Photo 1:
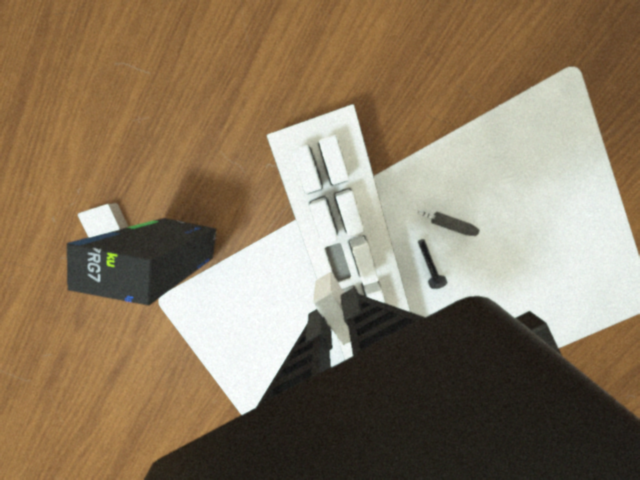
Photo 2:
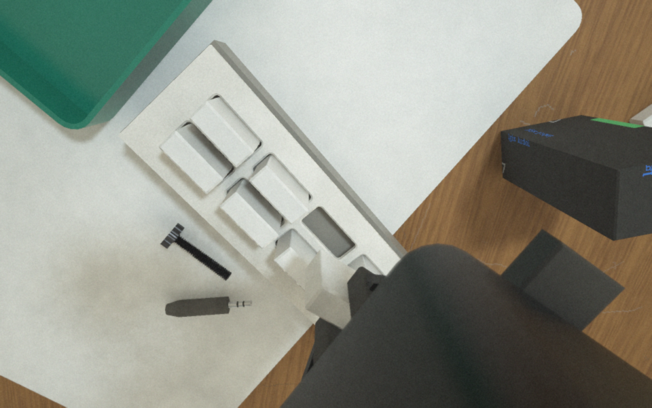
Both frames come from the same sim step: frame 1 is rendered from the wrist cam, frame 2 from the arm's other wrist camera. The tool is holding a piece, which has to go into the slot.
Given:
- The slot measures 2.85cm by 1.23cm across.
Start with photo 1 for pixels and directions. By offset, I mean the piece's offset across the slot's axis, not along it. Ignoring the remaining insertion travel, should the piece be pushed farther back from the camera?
No.

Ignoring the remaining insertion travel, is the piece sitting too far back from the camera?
Yes.

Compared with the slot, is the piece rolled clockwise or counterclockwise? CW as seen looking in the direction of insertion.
counterclockwise

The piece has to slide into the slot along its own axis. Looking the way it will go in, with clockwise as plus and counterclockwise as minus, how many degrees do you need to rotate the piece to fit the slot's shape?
+14.9°
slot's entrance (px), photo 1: [338, 263]
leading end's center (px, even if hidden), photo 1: [335, 294]
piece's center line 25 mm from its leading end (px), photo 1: [337, 318]
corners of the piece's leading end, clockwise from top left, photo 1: [316, 280], [330, 272], [354, 308], [341, 316]
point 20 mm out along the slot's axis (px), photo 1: [340, 273]
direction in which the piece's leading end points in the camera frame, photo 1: [0.03, -0.23, 0.97]
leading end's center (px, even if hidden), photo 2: [341, 276]
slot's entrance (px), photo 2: [329, 234]
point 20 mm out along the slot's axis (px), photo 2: [331, 253]
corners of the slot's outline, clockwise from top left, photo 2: [299, 221], [319, 205], [357, 247], [338, 262]
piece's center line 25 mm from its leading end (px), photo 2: [348, 316]
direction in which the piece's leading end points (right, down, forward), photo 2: [-0.04, -0.32, 0.95]
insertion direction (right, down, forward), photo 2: [-0.04, -0.33, 0.94]
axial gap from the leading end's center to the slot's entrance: 46.4 mm
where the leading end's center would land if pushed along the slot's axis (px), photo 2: [334, 227]
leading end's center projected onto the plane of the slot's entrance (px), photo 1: [333, 266]
